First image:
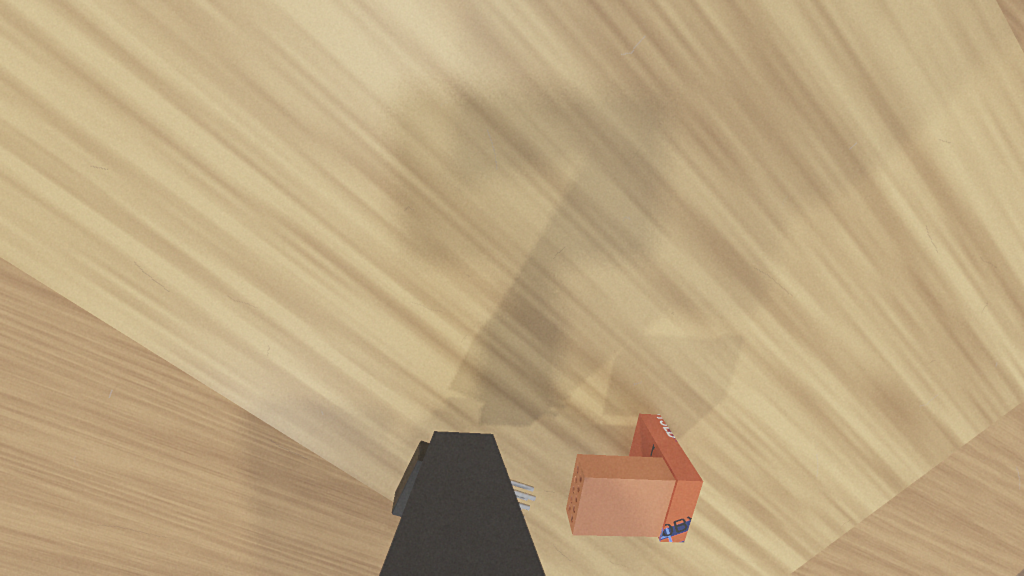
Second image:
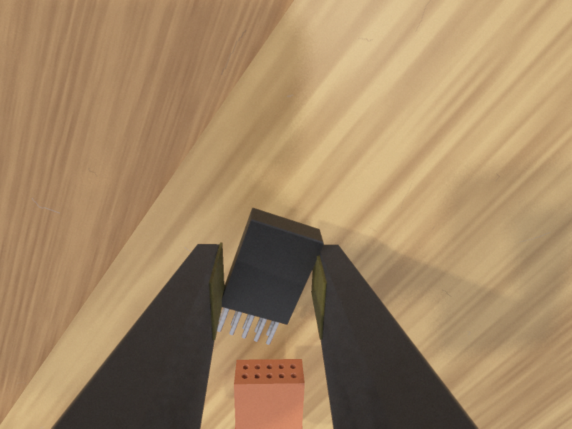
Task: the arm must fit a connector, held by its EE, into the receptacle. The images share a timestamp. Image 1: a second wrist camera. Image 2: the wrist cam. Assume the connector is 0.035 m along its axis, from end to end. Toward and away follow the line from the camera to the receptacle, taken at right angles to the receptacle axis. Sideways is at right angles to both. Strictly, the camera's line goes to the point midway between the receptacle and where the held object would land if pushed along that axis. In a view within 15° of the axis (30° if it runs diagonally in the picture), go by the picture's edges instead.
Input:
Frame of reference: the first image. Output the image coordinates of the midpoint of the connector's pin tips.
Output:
[522, 512]
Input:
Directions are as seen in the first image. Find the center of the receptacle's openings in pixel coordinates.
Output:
[574, 494]
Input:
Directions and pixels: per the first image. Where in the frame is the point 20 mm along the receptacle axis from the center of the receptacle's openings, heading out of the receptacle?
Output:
[504, 492]
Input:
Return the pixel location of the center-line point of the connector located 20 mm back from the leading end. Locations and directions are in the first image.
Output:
[457, 492]
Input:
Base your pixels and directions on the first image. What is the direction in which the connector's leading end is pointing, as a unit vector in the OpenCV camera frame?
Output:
[0.90, 0.38, 0.23]
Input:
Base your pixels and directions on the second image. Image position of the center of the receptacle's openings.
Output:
[269, 371]
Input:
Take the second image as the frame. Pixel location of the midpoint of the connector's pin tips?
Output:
[244, 332]
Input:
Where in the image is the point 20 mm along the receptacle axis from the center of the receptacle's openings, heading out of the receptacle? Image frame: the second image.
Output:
[269, 314]
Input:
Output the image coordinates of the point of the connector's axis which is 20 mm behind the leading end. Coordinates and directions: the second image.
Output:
[267, 273]
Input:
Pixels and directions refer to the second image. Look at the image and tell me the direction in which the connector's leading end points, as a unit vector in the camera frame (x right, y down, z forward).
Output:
[-0.35, 0.87, 0.35]
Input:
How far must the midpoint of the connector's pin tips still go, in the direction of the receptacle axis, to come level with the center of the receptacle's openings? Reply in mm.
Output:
13.9 mm
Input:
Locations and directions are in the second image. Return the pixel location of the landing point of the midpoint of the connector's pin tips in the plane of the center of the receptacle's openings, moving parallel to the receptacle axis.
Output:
[245, 370]
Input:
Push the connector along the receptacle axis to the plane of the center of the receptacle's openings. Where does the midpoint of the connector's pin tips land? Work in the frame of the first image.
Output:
[570, 513]
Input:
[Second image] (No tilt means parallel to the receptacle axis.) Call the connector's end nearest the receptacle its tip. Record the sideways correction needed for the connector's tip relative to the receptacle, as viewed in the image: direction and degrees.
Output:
Right, 18.8°
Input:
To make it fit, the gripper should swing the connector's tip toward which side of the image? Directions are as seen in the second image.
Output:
Right
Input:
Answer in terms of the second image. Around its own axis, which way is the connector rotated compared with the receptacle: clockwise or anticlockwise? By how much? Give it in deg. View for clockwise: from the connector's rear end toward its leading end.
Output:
0.0 degrees
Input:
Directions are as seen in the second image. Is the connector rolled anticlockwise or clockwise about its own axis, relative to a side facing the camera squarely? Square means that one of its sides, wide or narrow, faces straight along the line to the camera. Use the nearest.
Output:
Anticlockwise
